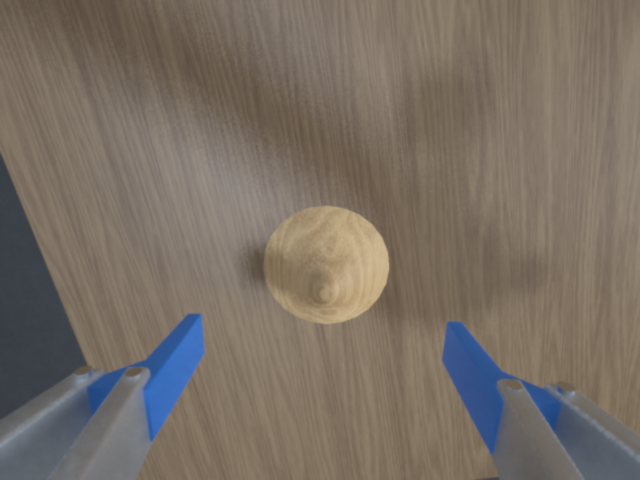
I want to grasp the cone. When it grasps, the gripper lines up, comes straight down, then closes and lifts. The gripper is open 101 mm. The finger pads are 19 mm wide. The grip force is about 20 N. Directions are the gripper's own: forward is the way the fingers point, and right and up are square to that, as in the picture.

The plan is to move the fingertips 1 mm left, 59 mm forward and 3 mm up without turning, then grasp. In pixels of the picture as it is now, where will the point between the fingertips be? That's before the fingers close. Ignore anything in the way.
(323, 277)

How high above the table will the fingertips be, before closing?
26 mm

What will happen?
It slips out of the fingers as they lift.
